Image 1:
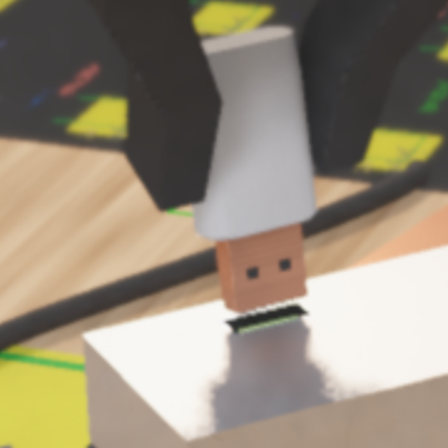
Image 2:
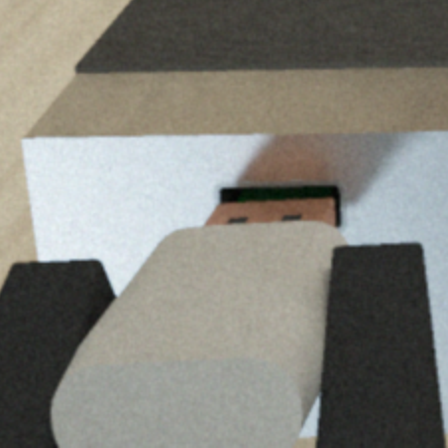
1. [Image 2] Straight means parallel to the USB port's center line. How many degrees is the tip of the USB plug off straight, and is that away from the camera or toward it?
9°, away from the camera
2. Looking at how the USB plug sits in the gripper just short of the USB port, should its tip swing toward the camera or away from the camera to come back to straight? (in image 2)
Its tip should swing 9° toward the camera.
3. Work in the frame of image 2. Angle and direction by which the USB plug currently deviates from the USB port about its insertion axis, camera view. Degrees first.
2° counterclockwise
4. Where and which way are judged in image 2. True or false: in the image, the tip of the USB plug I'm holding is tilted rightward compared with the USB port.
True
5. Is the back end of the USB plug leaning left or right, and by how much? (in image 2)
Left, 4°
